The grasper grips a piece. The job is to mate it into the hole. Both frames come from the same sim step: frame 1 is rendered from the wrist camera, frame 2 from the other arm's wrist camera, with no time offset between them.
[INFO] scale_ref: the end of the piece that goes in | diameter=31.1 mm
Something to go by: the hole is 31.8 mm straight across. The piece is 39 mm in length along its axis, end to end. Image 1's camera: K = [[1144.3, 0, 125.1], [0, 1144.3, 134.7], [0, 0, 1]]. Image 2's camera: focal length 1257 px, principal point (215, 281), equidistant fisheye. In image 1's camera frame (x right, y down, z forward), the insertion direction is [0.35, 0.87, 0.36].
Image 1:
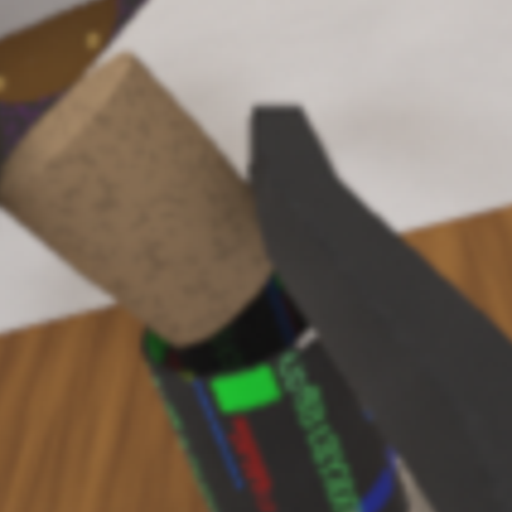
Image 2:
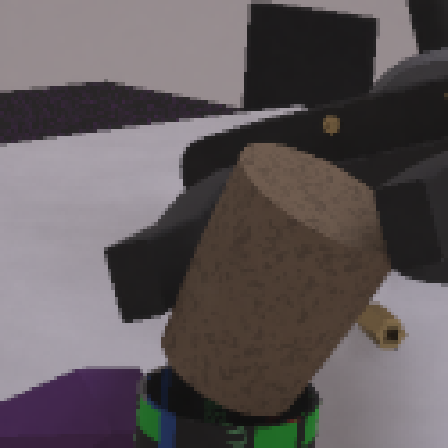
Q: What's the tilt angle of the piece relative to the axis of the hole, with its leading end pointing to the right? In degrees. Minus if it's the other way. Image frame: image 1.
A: 24
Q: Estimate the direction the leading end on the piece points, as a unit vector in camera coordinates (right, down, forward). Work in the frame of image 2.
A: [-0.43, 0.79, 0.44]
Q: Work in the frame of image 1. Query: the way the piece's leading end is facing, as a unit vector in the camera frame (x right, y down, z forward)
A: [0.70, 0.68, 0.22]
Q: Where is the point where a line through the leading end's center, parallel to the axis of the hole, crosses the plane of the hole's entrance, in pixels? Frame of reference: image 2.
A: (226, 395)
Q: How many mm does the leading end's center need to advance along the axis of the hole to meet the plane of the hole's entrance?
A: 5.8 mm
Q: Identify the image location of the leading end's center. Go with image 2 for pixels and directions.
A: (228, 366)
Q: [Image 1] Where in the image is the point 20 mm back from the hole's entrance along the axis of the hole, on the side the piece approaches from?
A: (197, 214)
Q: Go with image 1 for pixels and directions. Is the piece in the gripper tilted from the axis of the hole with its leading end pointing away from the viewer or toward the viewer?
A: Toward
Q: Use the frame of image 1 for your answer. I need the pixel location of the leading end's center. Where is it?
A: (223, 280)
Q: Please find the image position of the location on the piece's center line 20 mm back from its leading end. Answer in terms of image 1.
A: (140, 201)
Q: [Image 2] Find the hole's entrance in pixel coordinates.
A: (228, 391)
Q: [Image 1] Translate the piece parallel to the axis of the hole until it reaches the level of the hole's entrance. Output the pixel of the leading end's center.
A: (234, 308)
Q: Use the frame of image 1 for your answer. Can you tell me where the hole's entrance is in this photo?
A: (236, 314)
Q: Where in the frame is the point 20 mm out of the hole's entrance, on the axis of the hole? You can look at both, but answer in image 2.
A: (237, 290)
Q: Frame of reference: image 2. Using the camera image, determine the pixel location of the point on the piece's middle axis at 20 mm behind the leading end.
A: (277, 281)
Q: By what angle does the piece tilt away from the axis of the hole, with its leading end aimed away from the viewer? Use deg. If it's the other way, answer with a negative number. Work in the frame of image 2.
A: 11
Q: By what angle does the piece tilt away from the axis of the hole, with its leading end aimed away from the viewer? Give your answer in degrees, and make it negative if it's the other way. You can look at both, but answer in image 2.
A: 11
